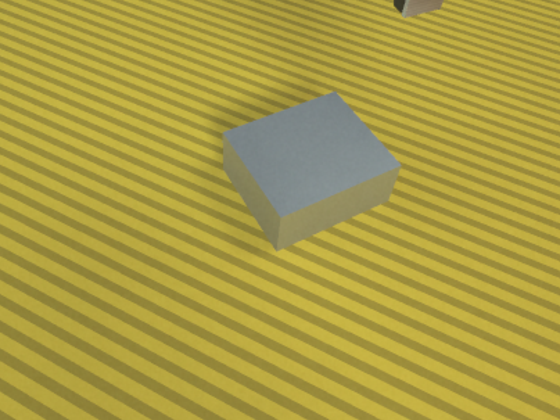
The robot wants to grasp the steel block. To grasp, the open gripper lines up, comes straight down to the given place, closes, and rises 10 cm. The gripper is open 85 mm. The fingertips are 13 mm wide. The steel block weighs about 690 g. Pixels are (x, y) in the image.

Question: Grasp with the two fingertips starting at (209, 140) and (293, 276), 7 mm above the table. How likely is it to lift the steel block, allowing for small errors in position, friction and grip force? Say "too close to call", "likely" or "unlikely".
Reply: too close to call
